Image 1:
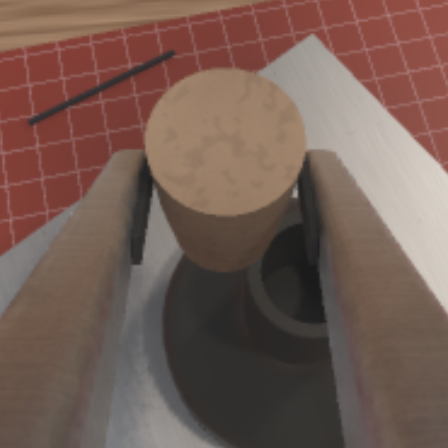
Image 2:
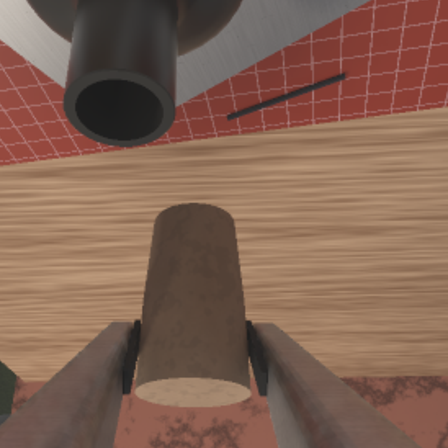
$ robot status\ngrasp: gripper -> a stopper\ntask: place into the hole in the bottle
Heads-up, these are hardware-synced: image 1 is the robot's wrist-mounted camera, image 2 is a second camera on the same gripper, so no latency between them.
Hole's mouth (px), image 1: [312, 271]
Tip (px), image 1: [224, 222]
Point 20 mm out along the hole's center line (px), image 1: [321, 248]
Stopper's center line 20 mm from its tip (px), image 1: [224, 187]
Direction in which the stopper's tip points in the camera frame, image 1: [-0.01, 0.43, 0.90]
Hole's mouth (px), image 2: [119, 111]
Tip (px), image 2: [194, 224]
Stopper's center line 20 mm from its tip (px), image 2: [193, 299]
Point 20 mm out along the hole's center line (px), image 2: [114, 171]
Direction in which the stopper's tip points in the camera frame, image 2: [0.02, -0.88, 0.47]
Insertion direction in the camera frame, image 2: [0.01, -0.87, 0.49]
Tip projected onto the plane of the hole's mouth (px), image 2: [194, 115]
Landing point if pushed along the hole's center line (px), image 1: [224, 266]

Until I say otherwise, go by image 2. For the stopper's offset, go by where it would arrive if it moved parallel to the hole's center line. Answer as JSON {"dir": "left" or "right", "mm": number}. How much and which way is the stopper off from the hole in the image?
{"dir": "right", "mm": 20.5}

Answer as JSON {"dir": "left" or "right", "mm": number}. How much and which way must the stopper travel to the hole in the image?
{"dir": "left", "mm": 20.5}

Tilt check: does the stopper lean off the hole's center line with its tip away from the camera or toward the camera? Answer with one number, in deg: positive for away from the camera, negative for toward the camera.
-1
